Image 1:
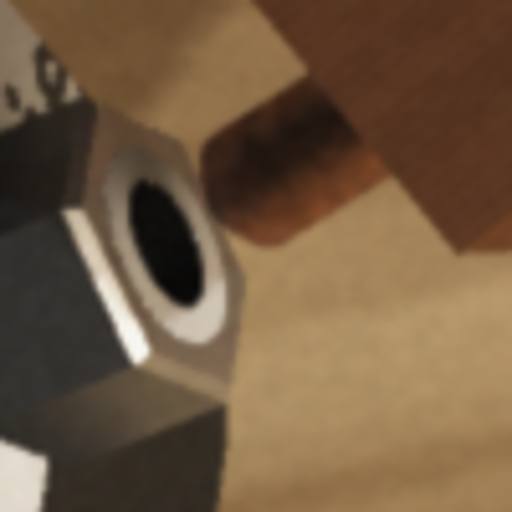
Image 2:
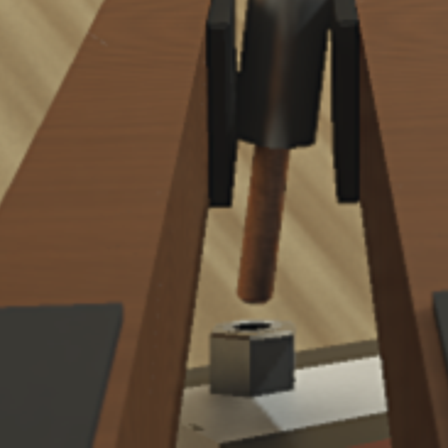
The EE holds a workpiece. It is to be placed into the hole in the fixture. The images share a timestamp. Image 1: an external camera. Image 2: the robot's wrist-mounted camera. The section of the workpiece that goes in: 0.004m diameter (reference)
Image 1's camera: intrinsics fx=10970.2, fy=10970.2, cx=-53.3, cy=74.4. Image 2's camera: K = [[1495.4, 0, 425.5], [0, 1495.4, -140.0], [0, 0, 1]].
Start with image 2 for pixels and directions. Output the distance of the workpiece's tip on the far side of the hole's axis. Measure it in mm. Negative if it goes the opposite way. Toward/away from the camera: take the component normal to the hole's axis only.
-1
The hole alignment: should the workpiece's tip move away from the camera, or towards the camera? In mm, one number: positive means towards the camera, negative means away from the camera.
-1
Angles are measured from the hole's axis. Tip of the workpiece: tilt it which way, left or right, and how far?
7° to the right
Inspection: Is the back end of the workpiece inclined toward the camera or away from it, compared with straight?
The back end is inclined 9° toward the camera.
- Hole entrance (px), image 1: [165, 244]
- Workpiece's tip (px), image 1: [233, 198]
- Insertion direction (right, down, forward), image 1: [-0.82, 0.36, 0.45]
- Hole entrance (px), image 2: [252, 326]
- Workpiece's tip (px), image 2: [253, 300]
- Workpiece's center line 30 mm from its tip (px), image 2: [286, 28]
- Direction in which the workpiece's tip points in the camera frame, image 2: [-0.12, 0.99, 0.04]
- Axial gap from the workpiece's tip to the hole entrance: 3 mm
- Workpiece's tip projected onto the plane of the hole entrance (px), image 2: [254, 327]
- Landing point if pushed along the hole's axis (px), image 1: [155, 231]
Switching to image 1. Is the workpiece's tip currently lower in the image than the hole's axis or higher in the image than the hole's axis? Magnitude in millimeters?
0 mm
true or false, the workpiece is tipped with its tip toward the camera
false
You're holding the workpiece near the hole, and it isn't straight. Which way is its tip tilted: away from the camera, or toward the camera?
away
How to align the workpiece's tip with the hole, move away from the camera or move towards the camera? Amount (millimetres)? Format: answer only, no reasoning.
0 mm
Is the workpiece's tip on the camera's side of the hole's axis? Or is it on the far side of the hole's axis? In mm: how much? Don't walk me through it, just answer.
0 mm
